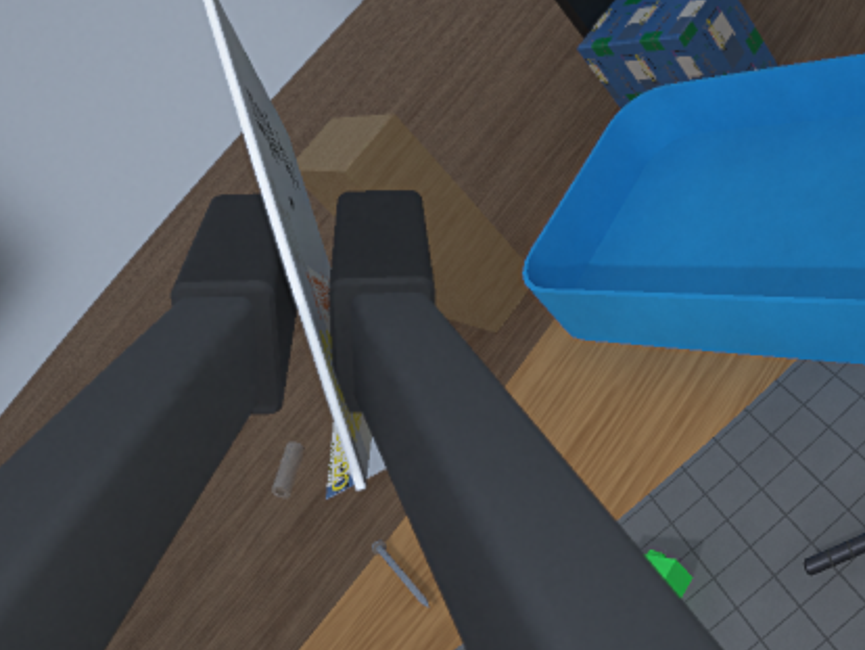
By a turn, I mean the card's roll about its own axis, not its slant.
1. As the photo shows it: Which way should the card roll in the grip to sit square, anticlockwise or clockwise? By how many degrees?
17 degrees clockwise
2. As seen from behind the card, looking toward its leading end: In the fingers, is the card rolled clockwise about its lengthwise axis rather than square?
no
